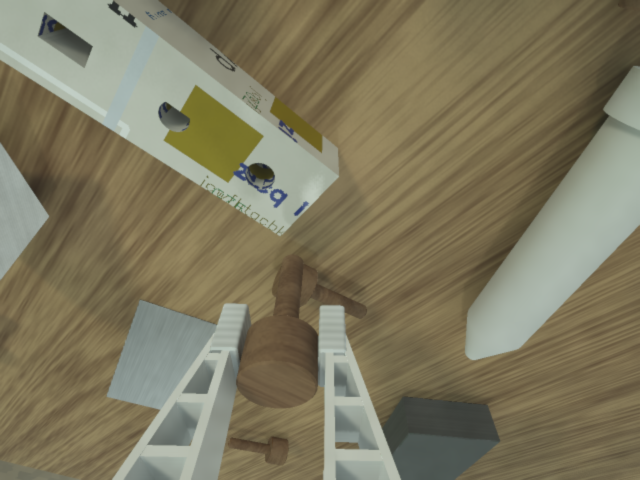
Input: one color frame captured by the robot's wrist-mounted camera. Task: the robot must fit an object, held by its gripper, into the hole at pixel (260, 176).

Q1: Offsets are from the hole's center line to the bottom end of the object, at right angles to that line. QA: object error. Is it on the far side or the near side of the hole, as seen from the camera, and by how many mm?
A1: Far side, 20.8 mm

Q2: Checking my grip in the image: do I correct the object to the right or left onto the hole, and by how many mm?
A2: Left, 15.7 mm

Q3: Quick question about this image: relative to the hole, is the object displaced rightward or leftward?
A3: It's displaced rightward.

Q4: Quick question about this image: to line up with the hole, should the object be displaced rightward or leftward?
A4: It should be displaced leftward.

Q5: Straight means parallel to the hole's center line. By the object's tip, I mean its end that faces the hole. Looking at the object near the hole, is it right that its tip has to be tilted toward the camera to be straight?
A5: Yes

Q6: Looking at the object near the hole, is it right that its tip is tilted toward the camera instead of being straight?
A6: No

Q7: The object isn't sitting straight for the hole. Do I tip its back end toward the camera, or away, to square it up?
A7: Away
